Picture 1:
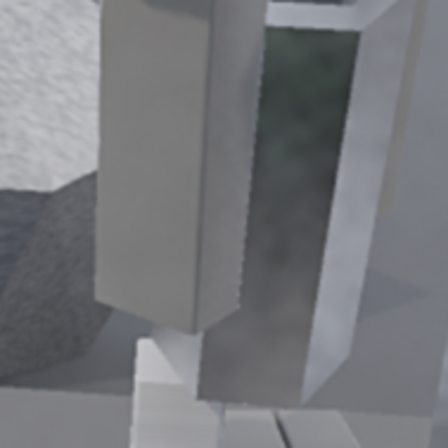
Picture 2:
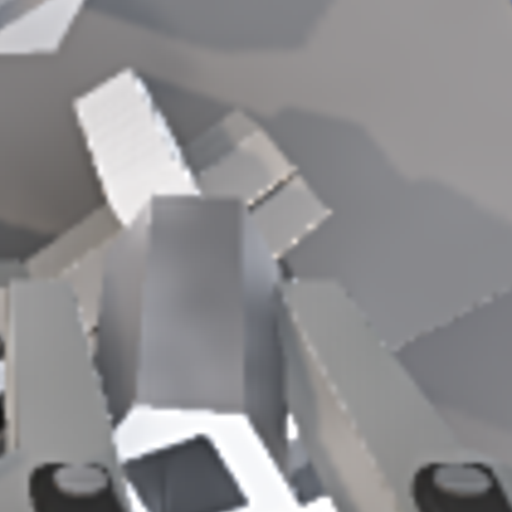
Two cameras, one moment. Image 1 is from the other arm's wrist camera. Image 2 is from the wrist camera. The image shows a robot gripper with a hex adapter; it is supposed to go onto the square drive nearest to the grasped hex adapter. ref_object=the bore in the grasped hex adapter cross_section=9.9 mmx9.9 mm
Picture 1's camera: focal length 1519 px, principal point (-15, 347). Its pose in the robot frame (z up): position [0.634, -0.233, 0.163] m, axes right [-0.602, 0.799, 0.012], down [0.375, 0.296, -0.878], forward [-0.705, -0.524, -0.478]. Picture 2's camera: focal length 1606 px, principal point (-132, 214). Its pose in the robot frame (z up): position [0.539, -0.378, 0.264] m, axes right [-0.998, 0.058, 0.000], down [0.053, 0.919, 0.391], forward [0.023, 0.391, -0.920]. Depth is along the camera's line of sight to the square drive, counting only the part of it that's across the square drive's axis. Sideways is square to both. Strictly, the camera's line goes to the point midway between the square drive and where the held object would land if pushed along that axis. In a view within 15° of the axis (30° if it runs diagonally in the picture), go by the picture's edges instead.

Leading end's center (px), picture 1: (248, 348)
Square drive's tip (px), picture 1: (181, 362)
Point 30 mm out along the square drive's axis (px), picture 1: (204, 90)
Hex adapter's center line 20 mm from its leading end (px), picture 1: (269, 192)
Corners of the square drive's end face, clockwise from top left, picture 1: (138, 338), (226, 344), (227, 387), (135, 381)
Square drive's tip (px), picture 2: (160, 209)
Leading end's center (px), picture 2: (191, 259)
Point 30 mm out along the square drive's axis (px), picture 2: (209, 321)
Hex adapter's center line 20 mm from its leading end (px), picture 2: (188, 352)
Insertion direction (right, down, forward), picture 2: [0.00, -0.39, 0.92]
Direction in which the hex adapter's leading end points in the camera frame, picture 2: [0.19, -0.49, 0.85]
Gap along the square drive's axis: 2.1 mm
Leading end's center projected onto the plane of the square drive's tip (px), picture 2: (188, 251)
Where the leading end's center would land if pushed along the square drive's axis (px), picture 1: (246, 366)
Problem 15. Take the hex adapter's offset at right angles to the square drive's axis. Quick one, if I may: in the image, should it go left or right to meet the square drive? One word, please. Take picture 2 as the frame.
left
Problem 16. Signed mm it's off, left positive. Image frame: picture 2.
-1.0 mm
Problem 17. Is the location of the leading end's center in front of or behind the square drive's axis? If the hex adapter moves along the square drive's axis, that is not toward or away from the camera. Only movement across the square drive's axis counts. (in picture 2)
Behind
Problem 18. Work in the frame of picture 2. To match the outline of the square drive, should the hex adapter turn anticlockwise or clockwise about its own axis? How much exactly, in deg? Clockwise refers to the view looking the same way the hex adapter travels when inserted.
2° anticlockwise
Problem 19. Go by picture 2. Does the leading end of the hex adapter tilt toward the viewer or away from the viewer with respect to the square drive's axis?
Toward
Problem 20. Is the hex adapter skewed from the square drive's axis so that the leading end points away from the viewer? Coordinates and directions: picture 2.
No
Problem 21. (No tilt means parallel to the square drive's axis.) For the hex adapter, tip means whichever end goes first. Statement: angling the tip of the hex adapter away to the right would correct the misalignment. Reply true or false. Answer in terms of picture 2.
false
